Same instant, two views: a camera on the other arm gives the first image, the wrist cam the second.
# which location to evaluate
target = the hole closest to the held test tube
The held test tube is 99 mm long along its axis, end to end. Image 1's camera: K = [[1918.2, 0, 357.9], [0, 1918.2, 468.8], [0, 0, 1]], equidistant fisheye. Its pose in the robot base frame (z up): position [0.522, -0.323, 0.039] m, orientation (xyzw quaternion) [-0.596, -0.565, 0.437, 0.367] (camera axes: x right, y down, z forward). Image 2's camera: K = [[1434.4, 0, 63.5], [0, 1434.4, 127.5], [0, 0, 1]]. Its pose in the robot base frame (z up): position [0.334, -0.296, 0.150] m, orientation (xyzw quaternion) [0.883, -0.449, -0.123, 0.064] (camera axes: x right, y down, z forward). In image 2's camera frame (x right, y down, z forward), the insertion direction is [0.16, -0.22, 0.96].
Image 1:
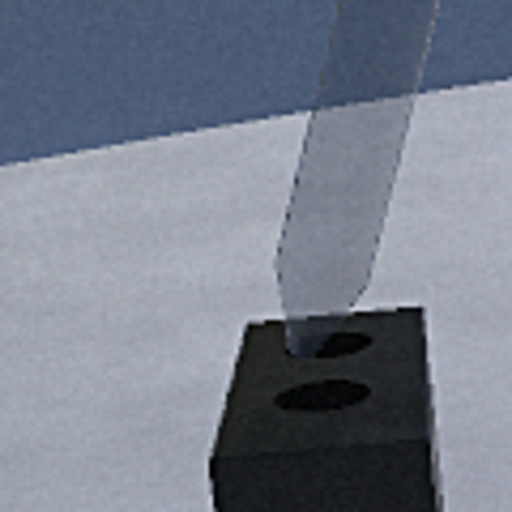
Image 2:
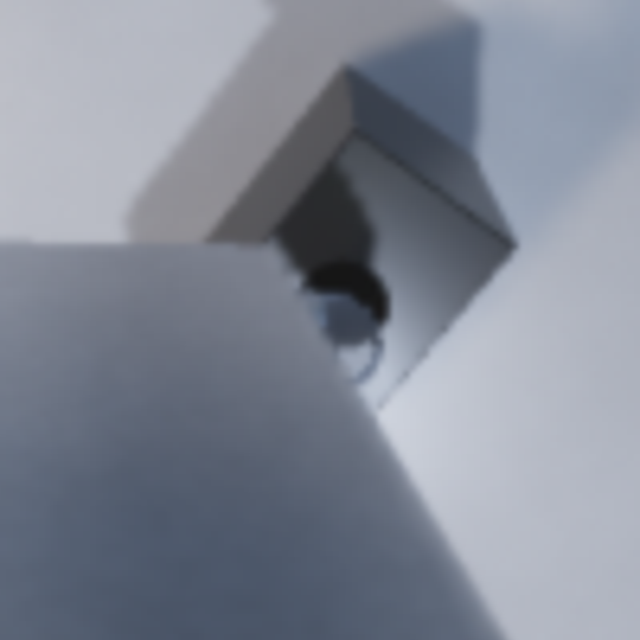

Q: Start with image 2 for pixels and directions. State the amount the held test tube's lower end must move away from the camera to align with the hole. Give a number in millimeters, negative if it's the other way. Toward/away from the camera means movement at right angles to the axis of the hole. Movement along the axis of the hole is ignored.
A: -0.9

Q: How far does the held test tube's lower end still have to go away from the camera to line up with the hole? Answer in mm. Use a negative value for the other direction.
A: -0.9

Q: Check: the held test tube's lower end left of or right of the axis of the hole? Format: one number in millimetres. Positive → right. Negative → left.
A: +2.0

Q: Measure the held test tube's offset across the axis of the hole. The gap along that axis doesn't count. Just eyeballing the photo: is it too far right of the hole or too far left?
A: It's too far right.

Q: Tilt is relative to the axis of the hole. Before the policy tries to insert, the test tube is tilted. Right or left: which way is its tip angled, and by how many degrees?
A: Right, 17.6 degrees

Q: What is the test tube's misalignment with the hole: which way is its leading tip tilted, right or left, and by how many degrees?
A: Right, 17.6 degrees

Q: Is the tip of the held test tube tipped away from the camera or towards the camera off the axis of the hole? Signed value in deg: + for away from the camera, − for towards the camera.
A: +10.5

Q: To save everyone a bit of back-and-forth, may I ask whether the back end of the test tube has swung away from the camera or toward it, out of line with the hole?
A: Toward

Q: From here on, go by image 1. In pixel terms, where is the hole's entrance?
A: (322, 395)

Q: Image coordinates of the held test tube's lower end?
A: (301, 355)

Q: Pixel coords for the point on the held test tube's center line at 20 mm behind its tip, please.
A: (337, 207)

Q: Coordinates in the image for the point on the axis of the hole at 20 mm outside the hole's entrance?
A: (305, 249)

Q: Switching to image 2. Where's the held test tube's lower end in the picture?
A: (360, 325)

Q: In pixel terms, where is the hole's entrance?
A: (342, 305)

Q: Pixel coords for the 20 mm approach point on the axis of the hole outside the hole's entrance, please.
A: (347, 360)

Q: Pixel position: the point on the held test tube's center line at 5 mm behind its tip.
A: (349, 333)

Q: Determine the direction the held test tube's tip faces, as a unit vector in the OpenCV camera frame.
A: [0.47, -0.07, 0.88]

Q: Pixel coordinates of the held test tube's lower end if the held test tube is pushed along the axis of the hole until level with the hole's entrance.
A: (358, 309)

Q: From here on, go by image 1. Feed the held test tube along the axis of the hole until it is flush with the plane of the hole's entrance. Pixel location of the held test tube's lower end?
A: (306, 399)

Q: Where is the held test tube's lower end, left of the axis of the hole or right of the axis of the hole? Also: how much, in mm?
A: 2.1 mm left

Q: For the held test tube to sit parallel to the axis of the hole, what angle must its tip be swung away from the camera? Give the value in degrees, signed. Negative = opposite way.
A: +3.0

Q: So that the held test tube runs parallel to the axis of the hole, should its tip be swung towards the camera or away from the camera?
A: Away
